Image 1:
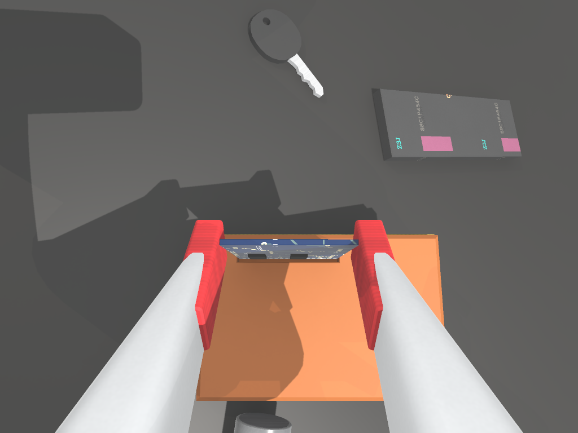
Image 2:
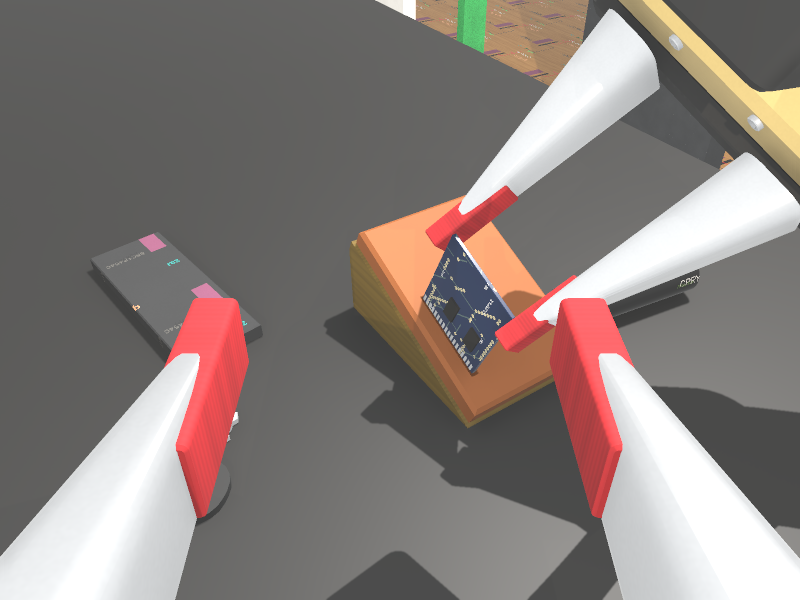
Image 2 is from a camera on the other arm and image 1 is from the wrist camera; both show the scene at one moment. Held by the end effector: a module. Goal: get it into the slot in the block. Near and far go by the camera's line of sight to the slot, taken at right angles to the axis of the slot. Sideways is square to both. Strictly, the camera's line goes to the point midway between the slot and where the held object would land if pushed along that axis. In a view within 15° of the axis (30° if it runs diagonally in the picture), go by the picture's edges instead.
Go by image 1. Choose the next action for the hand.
It's lined up and straight, so guide it straight in.
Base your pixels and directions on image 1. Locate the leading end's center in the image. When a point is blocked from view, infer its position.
[288, 256]
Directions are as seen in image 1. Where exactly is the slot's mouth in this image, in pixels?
[288, 257]
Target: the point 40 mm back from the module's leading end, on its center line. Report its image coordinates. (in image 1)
[289, 244]
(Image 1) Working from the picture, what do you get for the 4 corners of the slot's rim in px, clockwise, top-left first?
[237, 253], [338, 253], [339, 262], [237, 262]
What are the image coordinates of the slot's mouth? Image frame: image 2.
[448, 334]
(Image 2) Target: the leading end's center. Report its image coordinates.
[448, 334]
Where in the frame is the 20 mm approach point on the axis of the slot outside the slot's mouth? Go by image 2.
[463, 310]
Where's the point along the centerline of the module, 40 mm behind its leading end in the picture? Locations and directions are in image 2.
[479, 282]
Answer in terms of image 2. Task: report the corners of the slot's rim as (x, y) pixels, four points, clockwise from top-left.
[420, 297], [427, 294], [478, 372], [471, 376]
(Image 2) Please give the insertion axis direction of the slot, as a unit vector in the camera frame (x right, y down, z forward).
[-0.21, 0.50, 0.84]
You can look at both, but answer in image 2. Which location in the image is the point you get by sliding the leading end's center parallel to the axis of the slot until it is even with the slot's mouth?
[447, 334]
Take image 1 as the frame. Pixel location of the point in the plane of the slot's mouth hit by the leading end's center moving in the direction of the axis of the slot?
[288, 256]
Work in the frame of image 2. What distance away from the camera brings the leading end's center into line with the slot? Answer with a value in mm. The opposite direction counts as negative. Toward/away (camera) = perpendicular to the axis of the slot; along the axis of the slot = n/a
+0.4
